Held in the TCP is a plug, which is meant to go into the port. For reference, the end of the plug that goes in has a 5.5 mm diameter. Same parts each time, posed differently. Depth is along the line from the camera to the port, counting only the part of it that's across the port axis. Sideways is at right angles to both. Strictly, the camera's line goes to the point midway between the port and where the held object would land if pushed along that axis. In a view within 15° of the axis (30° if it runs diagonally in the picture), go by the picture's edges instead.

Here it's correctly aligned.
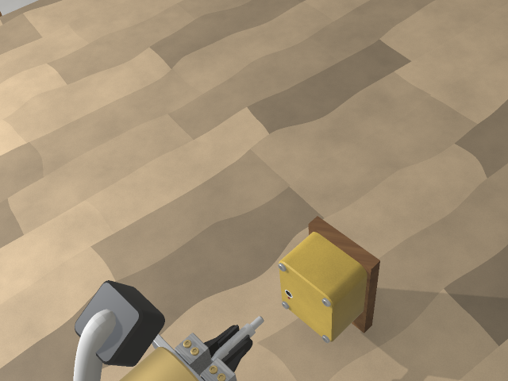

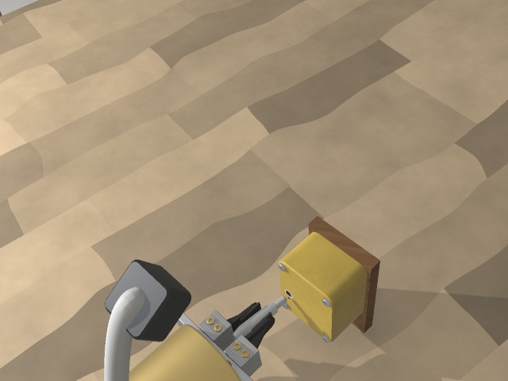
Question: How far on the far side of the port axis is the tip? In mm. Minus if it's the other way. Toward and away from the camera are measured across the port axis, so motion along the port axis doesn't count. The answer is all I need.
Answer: 1.8
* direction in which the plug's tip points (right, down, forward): [0.78, -0.53, 0.32]

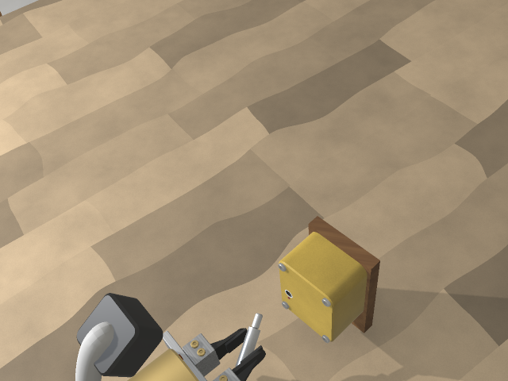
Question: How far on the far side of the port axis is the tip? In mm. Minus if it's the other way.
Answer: 1.4
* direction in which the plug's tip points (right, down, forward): [0.33, -0.93, 0.18]

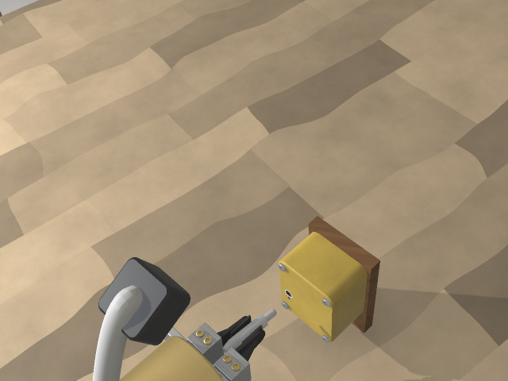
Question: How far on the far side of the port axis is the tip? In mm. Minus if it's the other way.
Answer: -5.5
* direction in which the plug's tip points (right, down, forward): [0.74, -0.49, 0.47]

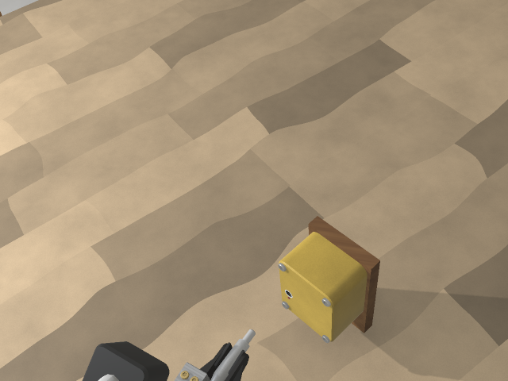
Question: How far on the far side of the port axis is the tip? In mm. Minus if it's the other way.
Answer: -1.2
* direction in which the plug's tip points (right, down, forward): [0.57, -0.66, 0.49]

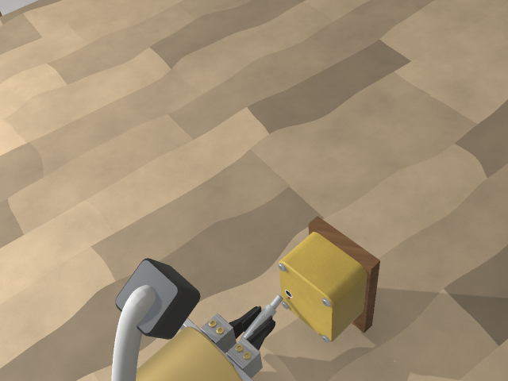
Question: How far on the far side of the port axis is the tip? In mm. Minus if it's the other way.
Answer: 9.6
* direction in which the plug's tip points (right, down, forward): [0.63, -0.73, 0.26]

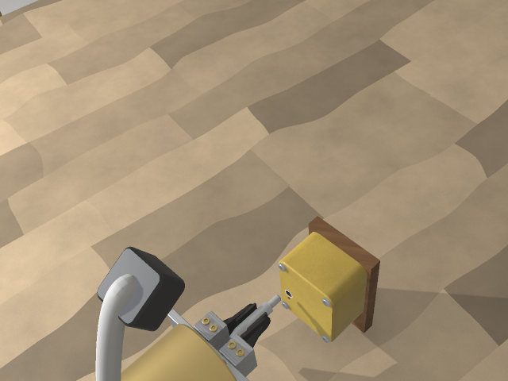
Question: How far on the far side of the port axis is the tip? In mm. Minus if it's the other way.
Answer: -2.6
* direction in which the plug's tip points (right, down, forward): [0.72, -0.57, 0.39]

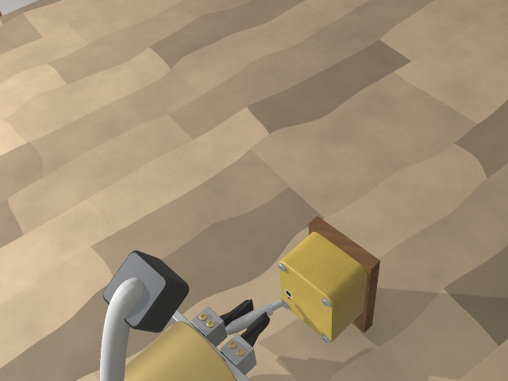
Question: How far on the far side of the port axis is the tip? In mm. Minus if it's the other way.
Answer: 4.1
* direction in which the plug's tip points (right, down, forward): [0.88, -0.41, 0.23]
